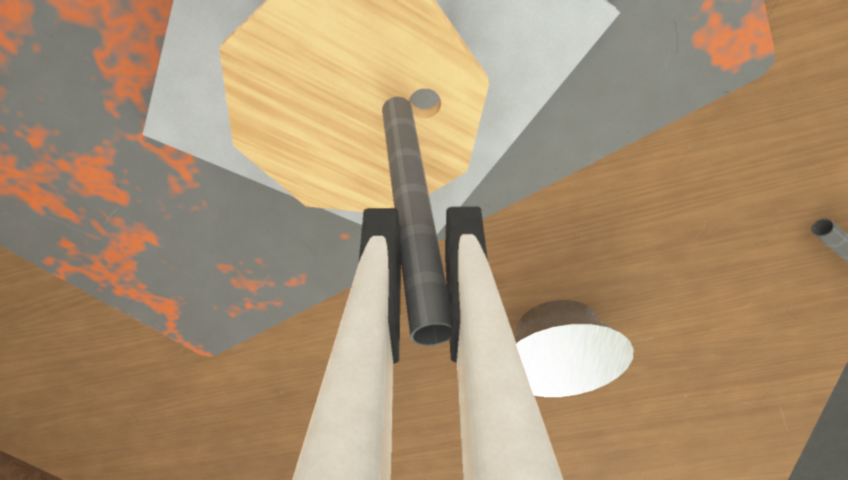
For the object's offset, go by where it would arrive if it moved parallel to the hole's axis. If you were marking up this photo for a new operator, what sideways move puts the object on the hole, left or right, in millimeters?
Right, 9.8 mm
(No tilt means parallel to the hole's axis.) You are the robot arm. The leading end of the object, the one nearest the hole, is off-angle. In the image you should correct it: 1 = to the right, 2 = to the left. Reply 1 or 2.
1
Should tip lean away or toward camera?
away
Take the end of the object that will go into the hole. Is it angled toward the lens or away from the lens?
Toward the lens
